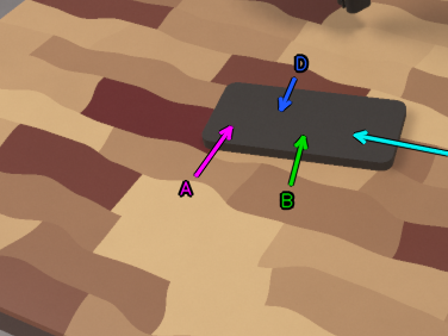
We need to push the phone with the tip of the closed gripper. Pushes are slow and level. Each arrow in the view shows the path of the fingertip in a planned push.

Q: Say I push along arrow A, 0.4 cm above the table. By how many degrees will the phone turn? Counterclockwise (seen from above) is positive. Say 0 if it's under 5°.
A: -19
